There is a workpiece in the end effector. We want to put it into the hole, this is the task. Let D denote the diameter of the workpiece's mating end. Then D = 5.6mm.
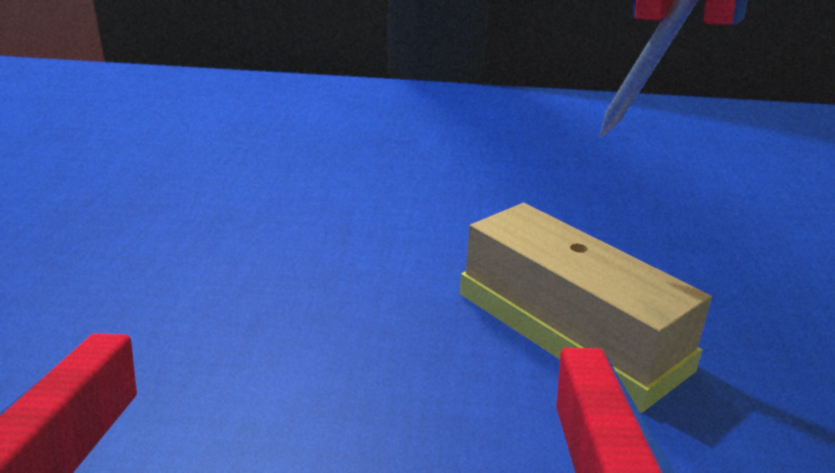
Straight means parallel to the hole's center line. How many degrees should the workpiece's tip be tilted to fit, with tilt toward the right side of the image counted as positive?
20°
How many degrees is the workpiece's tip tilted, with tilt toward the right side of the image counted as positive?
-20°
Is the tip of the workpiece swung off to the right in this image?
No.
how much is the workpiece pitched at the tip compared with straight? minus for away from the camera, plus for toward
-7°
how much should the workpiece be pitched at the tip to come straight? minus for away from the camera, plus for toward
+7°
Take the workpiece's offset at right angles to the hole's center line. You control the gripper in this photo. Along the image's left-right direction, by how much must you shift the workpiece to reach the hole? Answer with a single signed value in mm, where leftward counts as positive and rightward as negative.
+1.0 mm
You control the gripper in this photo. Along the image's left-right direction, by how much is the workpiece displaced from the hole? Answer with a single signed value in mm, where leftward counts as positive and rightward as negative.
-1.0 mm
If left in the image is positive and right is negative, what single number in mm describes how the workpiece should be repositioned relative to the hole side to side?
+1.0 mm
